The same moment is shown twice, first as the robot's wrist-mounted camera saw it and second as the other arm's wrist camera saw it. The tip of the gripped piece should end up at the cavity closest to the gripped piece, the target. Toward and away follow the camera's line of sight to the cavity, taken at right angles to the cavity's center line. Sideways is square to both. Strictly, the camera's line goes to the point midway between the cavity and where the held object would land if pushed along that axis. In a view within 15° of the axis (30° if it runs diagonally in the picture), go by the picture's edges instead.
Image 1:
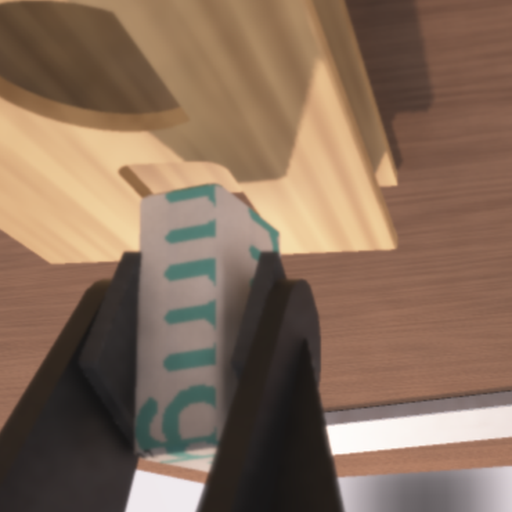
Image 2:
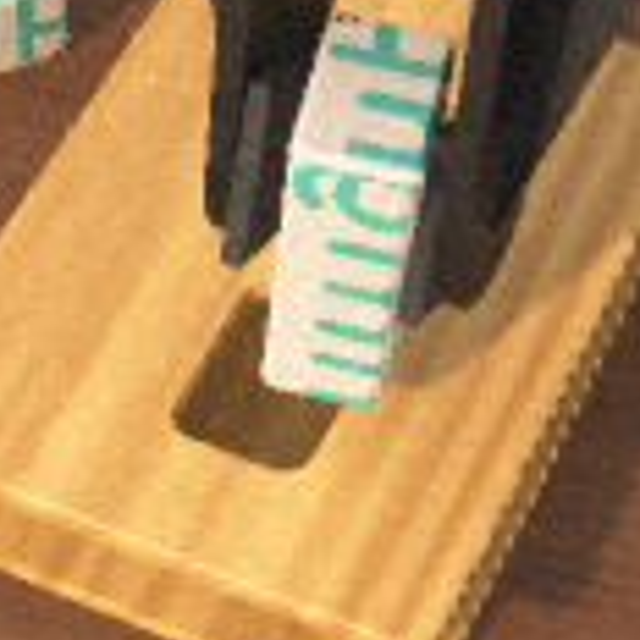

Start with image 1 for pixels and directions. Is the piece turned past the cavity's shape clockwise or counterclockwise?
counterclockwise

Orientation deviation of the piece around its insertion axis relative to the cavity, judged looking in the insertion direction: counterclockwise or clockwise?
counterclockwise

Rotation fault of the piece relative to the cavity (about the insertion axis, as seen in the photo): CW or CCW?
CCW

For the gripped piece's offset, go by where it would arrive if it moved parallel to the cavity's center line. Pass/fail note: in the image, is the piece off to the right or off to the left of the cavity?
Off to the right

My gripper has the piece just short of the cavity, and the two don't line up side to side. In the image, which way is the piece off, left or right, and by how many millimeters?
Right, 3 mm

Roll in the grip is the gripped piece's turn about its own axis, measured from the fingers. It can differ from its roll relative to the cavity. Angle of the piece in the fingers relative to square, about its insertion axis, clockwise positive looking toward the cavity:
-11°

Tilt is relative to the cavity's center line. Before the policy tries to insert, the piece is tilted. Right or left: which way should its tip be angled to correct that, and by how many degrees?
Right, 3 degrees

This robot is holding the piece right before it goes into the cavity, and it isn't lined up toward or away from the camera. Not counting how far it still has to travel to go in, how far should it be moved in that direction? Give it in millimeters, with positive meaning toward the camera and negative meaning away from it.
-6 mm
